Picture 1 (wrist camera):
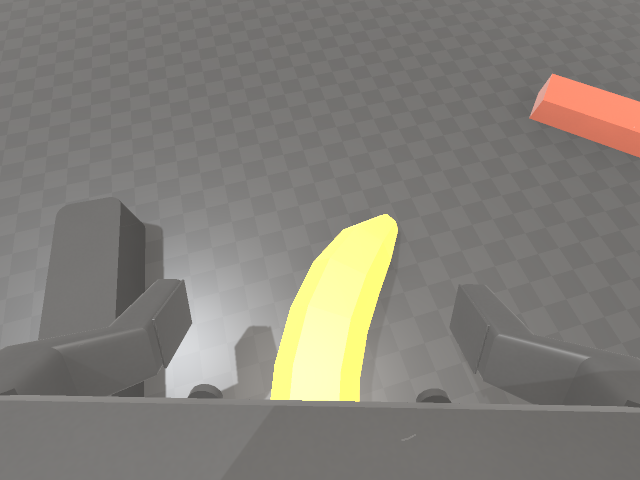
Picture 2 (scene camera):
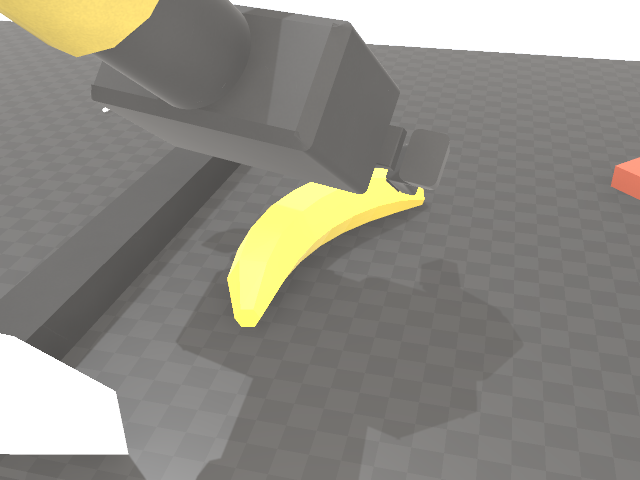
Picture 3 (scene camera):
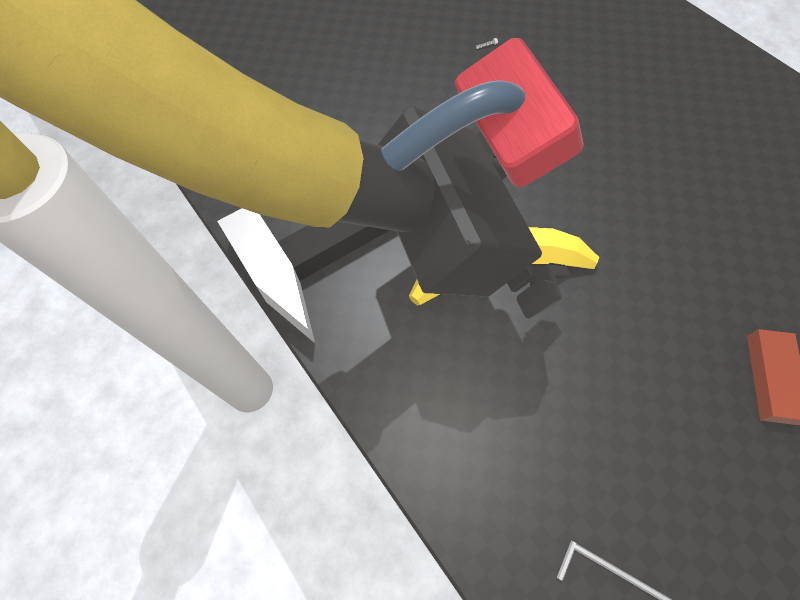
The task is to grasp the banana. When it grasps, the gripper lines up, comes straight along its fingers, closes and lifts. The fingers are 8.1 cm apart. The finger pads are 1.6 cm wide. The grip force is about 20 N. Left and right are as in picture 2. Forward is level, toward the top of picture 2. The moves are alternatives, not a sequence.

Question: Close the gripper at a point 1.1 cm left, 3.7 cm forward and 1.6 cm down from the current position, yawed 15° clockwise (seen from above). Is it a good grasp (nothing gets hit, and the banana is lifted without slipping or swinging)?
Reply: No

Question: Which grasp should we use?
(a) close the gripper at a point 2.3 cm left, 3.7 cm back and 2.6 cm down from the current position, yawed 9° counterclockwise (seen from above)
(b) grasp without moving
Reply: (a)

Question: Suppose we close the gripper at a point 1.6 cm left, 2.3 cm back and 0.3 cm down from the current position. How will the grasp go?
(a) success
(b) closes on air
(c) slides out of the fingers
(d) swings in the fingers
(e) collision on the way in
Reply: b

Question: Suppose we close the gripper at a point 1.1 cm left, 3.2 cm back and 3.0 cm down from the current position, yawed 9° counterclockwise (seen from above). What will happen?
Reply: It's held firmly, and lifts cleanly.

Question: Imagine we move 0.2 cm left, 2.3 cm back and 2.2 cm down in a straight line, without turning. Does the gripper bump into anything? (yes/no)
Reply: no

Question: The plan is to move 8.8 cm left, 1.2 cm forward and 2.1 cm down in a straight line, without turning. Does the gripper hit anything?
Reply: Yes

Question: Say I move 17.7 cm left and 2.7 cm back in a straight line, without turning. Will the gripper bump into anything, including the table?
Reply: No.
